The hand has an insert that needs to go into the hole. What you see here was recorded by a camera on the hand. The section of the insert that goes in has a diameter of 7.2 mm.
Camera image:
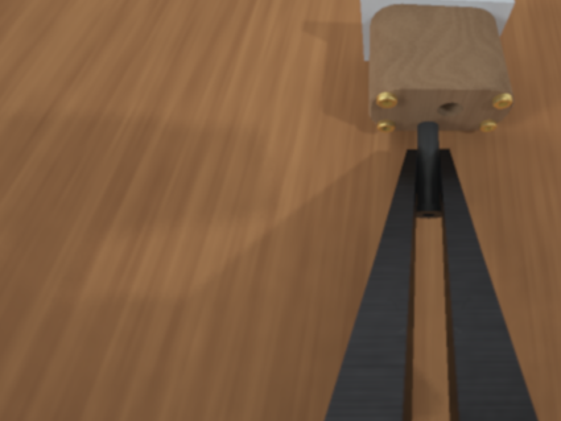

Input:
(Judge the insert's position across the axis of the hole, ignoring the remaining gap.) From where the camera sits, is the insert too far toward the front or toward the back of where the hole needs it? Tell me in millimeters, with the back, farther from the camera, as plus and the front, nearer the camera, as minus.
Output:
+6 mm

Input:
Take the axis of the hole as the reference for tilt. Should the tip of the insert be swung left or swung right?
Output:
It should be swung left.

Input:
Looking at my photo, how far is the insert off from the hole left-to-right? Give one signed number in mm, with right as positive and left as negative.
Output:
-8 mm
